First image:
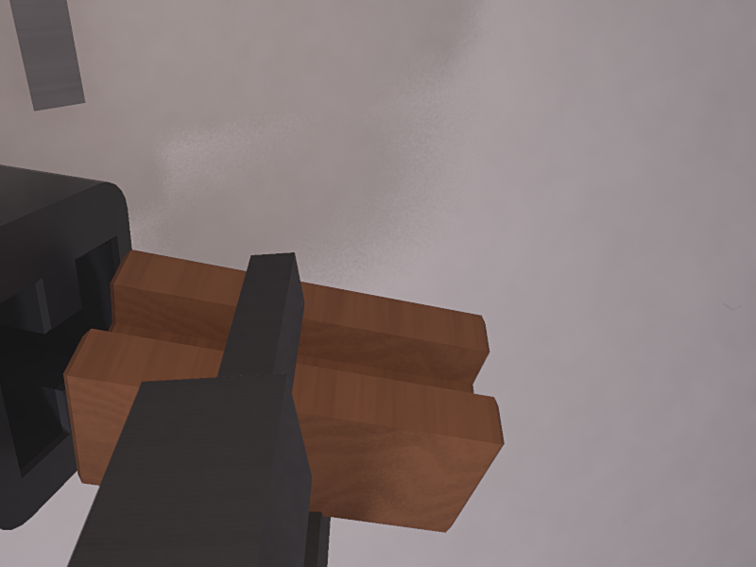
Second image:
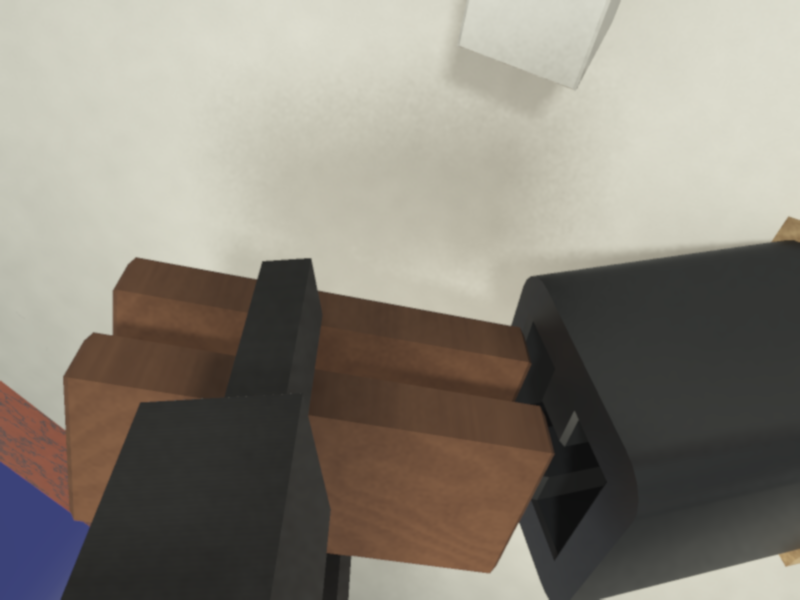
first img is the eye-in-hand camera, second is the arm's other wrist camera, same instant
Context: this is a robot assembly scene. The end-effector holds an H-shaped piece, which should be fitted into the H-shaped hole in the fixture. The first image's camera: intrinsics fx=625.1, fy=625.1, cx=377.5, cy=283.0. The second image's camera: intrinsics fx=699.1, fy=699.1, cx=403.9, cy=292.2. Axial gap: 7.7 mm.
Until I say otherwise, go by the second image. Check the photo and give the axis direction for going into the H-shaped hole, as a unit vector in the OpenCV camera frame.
[0.97, -0.14, 0.21]
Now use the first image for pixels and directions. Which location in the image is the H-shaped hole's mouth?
[72, 349]
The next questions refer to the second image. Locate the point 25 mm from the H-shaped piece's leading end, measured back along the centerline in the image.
[394, 429]
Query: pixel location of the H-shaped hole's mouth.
[541, 438]
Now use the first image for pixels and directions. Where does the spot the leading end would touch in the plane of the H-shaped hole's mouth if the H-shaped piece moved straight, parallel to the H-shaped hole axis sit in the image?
[69, 356]
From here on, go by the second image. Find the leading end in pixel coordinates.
[510, 447]
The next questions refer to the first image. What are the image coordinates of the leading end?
[101, 363]
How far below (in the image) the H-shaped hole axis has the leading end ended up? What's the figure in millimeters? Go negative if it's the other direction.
1.7
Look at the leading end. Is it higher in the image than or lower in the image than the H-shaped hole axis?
Lower
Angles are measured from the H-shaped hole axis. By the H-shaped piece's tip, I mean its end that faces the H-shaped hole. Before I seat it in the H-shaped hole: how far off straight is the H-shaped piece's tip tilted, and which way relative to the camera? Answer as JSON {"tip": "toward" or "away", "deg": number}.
{"tip": "toward", "deg": 18}
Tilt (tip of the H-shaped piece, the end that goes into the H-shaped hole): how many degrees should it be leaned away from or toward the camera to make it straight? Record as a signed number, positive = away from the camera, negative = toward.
18°
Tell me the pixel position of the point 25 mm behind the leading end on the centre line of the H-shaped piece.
[218, 382]
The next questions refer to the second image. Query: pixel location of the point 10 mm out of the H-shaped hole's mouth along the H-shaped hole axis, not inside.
[498, 447]
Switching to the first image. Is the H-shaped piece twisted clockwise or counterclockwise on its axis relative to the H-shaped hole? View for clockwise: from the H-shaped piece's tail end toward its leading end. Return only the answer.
Counterclockwise
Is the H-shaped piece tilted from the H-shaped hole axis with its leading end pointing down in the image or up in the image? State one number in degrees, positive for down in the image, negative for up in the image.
3
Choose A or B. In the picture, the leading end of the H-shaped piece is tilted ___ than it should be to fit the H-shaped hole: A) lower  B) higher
A
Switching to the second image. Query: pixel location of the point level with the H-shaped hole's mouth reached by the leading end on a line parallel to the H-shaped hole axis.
[545, 440]
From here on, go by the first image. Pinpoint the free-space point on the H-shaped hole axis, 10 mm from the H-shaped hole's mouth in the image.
[113, 358]
